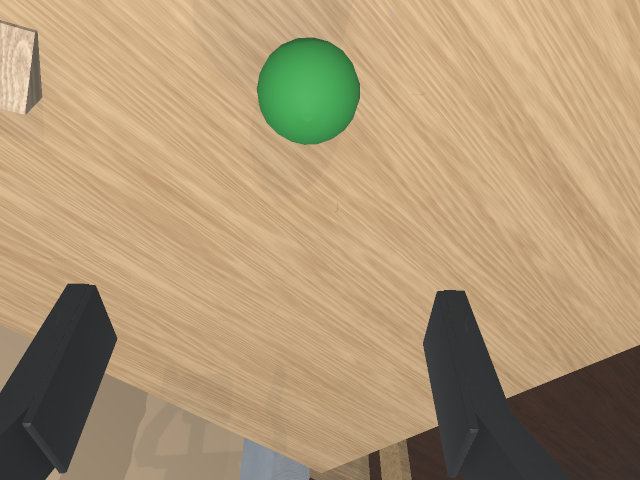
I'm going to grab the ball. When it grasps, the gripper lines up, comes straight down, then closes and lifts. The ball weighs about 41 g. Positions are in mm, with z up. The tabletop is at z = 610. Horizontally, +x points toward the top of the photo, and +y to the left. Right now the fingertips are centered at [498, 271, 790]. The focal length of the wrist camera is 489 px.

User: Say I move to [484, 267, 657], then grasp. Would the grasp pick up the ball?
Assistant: No

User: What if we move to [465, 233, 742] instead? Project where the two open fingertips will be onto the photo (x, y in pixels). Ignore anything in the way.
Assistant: [286, 269] and [500, 272]

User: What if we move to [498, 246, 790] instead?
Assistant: [215, 312] and [535, 317]

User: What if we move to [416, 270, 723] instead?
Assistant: [210, 316] and [380, 319]

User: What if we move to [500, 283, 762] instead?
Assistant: [98, 230] and [374, 236]
